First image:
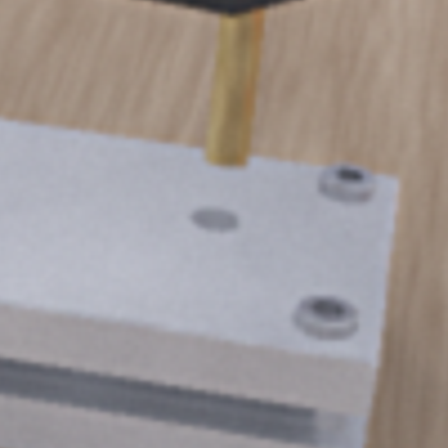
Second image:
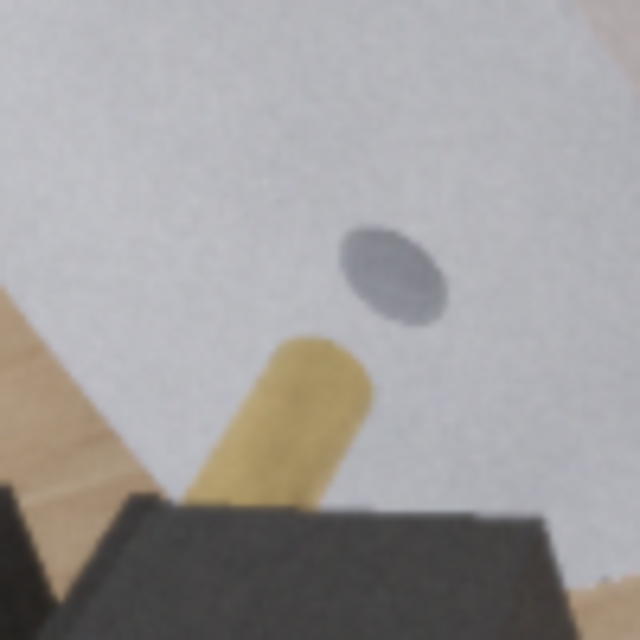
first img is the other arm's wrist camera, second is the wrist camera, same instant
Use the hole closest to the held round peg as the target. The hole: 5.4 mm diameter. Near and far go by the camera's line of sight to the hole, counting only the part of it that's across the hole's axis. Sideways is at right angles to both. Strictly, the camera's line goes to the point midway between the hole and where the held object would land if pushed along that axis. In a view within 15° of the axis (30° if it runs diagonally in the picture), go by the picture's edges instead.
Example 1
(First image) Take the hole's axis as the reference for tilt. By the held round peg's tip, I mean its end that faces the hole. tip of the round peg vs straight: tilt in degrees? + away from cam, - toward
-11°
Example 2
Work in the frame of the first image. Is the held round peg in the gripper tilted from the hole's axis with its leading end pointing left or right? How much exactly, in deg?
right, 1°
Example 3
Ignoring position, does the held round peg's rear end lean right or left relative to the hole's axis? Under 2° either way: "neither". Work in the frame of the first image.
neither
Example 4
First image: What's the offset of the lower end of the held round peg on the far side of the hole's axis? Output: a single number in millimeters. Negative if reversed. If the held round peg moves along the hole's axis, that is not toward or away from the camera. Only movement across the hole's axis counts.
-0.2
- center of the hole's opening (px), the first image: (216, 219)
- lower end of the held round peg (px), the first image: (226, 162)
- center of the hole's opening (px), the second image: (393, 276)
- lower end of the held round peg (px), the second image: (321, 382)
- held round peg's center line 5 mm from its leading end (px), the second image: (280, 451)
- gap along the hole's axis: 7.0 mm
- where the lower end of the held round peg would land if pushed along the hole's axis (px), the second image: (394, 282)
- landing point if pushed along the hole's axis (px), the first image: (218, 220)
